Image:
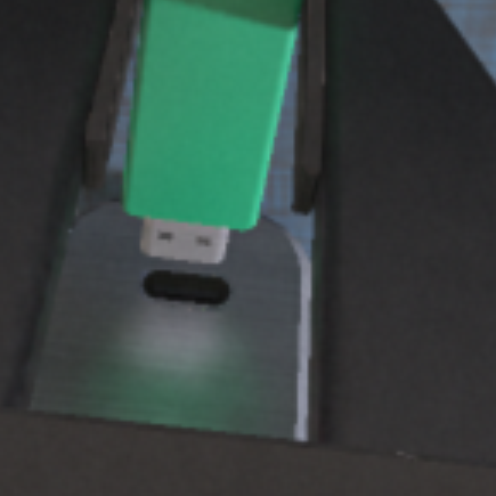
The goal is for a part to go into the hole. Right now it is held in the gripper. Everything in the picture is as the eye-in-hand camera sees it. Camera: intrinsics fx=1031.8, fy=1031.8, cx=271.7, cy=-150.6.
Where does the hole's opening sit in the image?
(186, 287)

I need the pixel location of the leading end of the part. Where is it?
(182, 250)

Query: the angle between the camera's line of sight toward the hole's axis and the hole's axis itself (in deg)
30 degrees

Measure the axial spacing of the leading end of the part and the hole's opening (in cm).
0.68 cm

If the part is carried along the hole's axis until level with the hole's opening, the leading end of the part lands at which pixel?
(177, 287)

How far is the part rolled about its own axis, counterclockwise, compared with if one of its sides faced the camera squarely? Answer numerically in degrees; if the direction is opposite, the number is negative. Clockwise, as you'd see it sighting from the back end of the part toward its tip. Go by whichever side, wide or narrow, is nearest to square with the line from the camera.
1

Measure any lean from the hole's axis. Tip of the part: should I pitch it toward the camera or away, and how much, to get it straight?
Away, 7°

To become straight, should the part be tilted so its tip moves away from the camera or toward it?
It should be tilted so its tip moves away from the camera.

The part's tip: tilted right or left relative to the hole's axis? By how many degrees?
left, 1 degree

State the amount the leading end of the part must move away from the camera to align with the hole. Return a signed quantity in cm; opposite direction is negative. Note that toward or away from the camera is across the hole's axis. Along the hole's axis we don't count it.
0.01

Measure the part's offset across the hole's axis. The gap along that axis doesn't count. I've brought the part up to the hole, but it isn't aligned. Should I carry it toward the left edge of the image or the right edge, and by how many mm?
The right edge, 0.9 mm

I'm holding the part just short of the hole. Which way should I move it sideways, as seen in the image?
Right.
